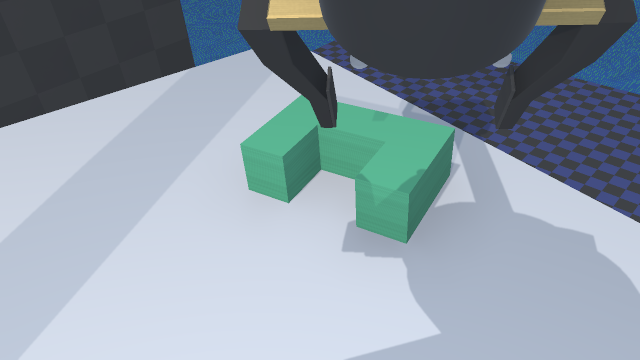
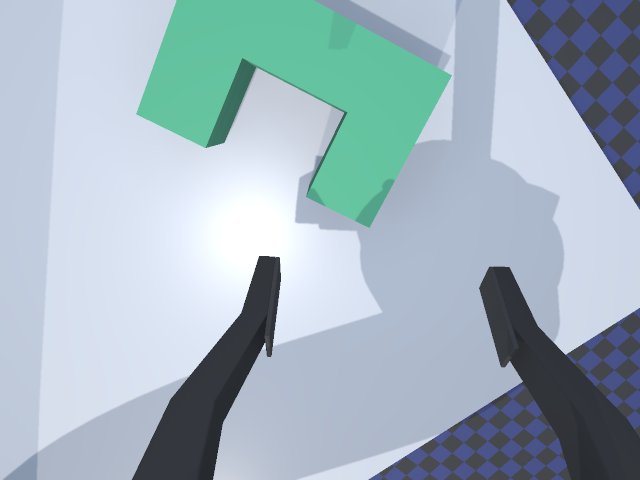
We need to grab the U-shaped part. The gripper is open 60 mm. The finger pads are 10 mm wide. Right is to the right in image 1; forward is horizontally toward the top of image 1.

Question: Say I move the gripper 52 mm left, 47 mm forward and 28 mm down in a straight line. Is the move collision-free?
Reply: Yes.
